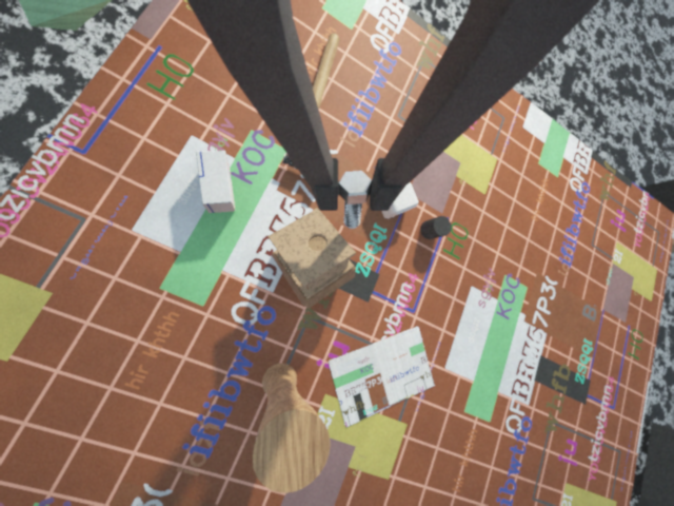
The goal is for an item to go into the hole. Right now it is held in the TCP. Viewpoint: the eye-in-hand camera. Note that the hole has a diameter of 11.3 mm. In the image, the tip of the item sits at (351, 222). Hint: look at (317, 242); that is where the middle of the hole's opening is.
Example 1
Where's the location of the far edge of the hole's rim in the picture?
(317, 234)

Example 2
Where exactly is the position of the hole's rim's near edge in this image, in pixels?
(316, 250)

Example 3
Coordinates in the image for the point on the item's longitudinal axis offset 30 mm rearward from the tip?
(354, 188)

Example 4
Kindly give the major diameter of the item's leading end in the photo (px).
16 px

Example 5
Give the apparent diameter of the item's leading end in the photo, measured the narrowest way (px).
13 px

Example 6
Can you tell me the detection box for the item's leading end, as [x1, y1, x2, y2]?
[344, 215, 359, 228]

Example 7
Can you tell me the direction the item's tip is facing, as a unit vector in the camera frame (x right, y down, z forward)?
[0.00, 0.47, 0.88]

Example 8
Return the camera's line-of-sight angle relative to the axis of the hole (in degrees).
31 deg

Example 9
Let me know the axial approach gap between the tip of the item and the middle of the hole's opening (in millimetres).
7.5 mm

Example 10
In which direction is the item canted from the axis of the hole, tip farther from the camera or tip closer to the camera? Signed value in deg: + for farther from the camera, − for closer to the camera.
1

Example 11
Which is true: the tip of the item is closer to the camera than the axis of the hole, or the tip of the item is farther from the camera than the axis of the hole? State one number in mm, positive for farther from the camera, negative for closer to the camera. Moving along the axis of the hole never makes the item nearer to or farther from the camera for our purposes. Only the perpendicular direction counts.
9.3

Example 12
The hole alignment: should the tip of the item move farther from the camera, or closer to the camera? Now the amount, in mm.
closer, 9.3 mm

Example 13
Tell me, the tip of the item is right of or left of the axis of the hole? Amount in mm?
right, 21.5 mm

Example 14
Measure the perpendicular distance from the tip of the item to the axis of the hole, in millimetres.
23.5 mm
